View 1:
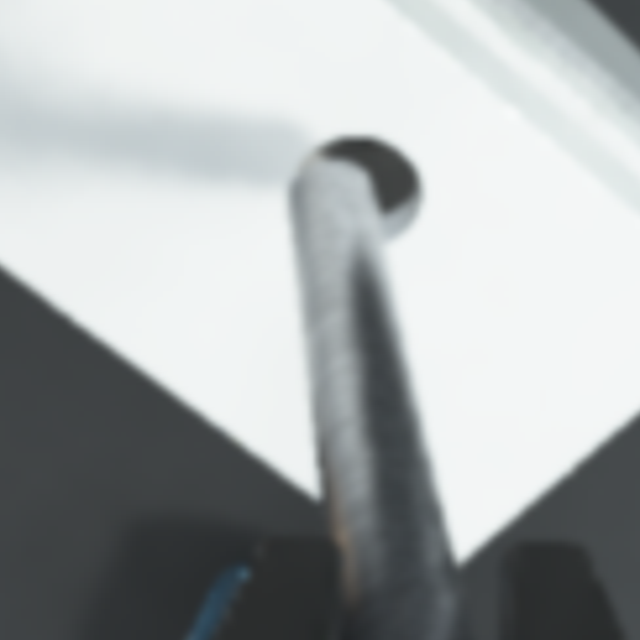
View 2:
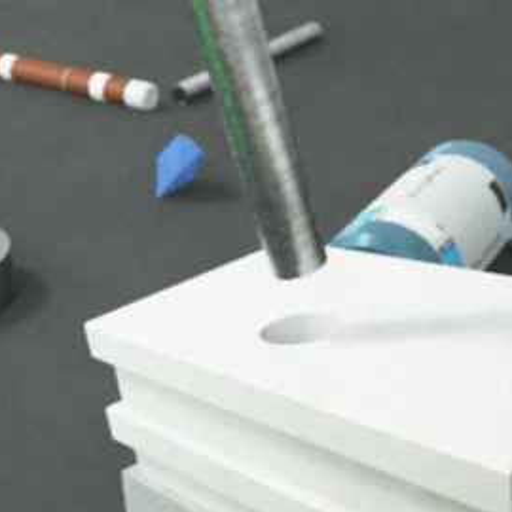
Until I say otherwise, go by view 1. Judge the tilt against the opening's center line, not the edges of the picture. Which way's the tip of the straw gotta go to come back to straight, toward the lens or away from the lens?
Toward

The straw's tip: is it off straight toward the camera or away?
Away, by 8°.

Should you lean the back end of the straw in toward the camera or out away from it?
away

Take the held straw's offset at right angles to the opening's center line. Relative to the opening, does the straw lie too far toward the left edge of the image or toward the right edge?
It lies too far toward the left edge.

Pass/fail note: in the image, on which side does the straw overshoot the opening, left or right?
Left

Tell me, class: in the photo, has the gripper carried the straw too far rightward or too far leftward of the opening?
It has carried it too far leftward.

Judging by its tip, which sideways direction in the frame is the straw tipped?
Left

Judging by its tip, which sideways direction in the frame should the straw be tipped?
Right

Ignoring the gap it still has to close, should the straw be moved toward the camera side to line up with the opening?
No

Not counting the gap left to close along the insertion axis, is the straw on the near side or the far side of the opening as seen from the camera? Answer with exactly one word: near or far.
near
